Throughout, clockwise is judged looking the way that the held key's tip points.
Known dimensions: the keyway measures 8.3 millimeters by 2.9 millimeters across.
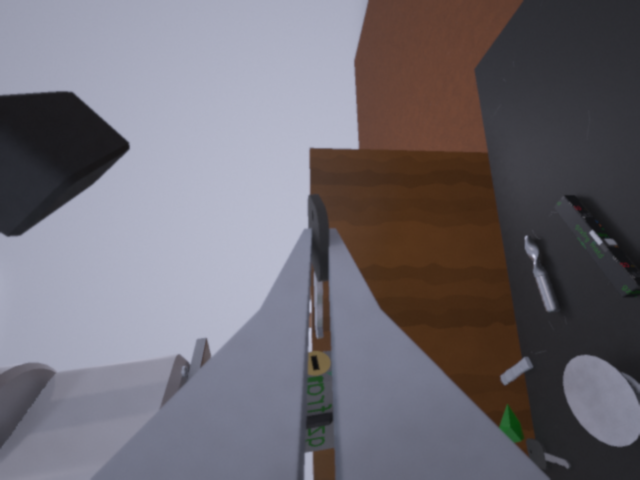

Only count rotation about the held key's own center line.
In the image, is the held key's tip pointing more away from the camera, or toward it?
Away
